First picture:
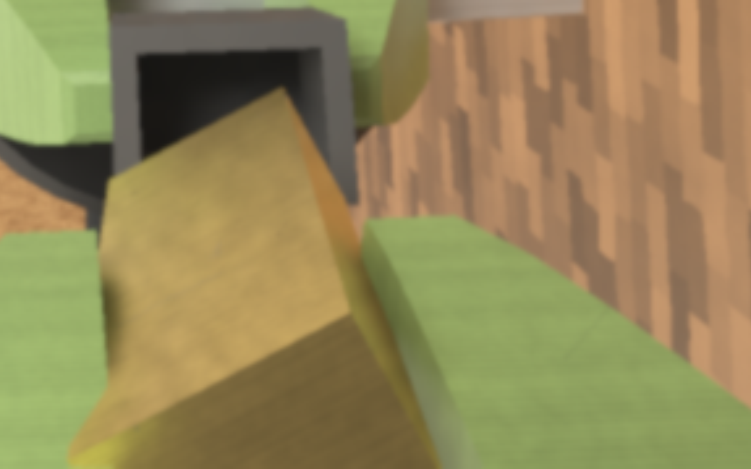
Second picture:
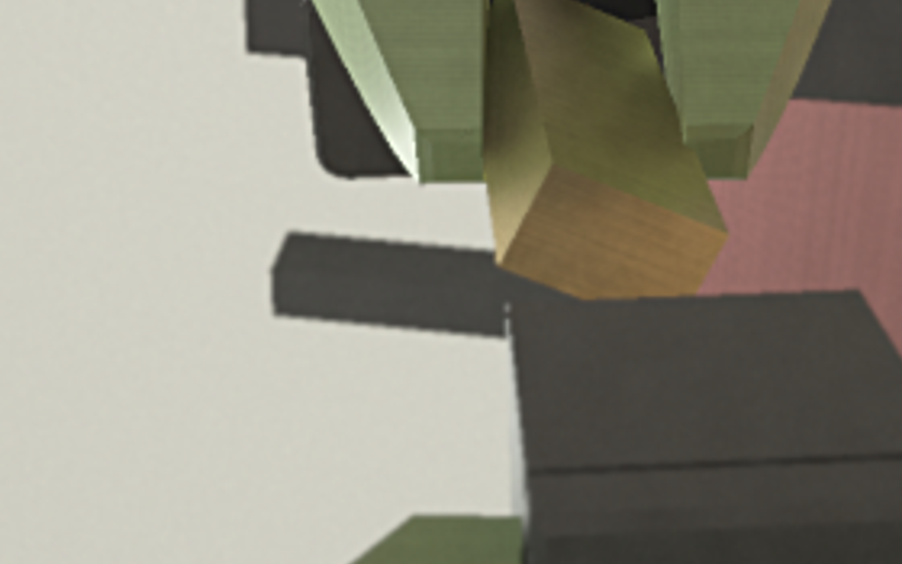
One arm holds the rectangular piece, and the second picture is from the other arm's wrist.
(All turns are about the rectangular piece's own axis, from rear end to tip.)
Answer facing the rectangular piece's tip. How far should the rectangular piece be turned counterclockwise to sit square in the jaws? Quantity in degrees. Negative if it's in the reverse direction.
27

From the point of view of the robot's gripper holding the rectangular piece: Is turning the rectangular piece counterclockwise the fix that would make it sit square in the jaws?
No

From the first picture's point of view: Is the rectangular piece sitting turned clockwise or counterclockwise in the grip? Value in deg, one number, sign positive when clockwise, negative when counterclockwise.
-27

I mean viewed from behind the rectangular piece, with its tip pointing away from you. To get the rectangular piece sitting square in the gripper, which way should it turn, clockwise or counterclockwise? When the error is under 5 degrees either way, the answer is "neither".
Clockwise
